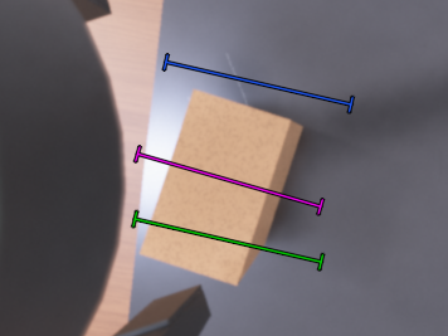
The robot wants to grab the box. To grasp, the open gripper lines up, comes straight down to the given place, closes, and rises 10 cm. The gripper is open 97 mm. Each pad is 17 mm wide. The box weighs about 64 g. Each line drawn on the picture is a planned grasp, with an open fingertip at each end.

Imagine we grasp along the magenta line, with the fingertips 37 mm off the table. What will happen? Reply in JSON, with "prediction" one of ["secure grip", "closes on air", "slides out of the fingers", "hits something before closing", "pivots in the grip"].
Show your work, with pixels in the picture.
Open fingertips: (137, 154) and (320, 206)
Way in: clear.
The fingers overlap it by 46 mm from their tips.
Width at the pads: 43 mm
Once gripped, the pads press on it head-on.
Weight: about 64 g
Center of mass: (234, 179), 2 mm horizontally from the middle of where it's gripped
The pads can hold that.
Answer: {"prediction": "secure grip"}
